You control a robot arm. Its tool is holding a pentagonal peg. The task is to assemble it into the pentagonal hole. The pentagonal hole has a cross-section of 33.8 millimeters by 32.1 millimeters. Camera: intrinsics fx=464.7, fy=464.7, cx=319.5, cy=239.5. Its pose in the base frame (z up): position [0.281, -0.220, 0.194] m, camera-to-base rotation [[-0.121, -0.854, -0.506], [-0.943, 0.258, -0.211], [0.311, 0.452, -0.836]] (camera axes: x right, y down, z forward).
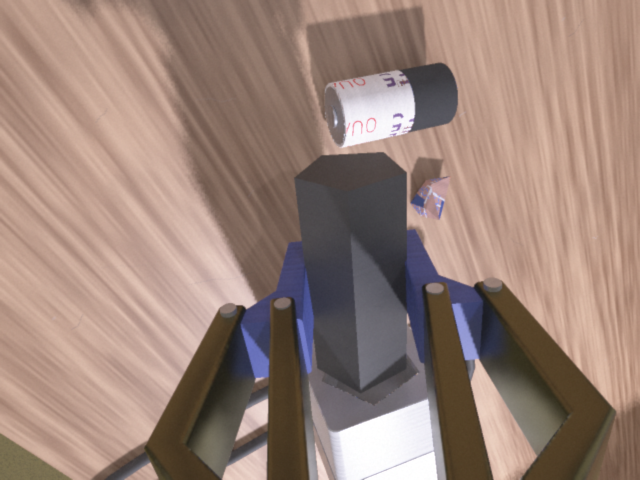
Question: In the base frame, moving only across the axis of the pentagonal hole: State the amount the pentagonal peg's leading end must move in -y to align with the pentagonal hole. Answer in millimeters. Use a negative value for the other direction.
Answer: 2.7

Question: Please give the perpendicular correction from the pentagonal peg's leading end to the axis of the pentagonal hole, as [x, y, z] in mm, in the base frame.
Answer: [0.0, -2.7, -0.4]

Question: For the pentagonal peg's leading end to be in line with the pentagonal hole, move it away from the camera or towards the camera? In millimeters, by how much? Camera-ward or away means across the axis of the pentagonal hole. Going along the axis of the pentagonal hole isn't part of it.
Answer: 1.2 mm away

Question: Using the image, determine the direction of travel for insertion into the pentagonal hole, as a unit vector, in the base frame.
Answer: [-1.00, 0.00, 0.00]

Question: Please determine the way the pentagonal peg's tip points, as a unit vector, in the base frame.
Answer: [-1.00, 0.04, 0.02]

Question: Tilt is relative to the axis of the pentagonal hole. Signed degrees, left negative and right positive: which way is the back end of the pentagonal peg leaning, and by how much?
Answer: +2°

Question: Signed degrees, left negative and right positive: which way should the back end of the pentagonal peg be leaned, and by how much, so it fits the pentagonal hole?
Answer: -2°

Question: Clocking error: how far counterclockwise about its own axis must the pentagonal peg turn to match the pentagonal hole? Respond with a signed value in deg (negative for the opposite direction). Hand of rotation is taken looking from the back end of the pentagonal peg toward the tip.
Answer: 6

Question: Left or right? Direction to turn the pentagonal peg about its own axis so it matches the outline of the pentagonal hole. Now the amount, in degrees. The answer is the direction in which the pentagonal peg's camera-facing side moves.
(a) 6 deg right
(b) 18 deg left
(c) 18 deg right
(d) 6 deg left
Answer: a

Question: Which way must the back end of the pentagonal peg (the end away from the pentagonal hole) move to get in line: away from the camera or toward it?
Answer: Toward it

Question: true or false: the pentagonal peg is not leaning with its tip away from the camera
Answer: true

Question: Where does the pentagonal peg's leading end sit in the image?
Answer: (361, 358)

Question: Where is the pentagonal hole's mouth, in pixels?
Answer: (368, 364)

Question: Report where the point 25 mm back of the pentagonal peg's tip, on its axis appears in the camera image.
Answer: (358, 303)

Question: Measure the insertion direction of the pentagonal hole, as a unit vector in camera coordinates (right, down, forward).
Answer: [0.12, 0.85, 0.51]

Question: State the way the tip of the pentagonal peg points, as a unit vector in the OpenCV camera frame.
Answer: [0.09, 0.87, 0.48]

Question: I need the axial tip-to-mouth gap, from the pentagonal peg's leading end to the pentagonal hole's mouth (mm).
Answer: 4.9

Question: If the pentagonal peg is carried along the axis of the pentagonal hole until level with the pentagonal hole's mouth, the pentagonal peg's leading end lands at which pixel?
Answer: (362, 367)

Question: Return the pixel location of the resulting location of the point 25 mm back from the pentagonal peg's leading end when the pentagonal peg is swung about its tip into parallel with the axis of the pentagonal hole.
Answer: (356, 304)
